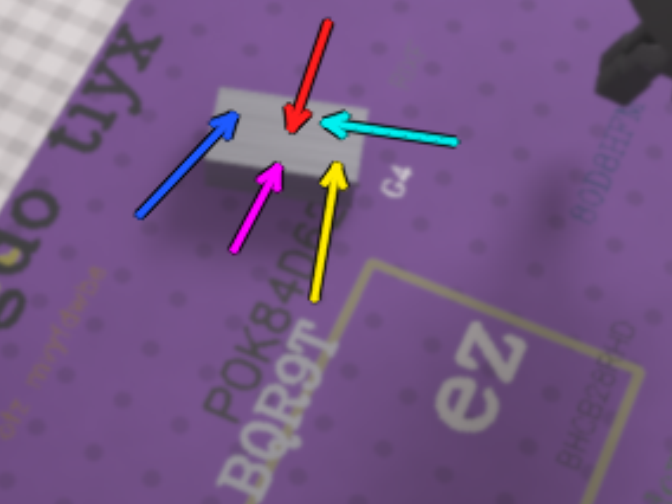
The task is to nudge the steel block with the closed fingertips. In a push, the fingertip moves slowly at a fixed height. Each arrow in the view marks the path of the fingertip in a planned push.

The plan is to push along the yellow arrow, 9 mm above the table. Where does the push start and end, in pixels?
From [314, 298] to [336, 166]

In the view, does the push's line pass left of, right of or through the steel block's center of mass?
Right of it

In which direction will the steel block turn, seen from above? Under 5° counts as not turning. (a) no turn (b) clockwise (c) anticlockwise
c
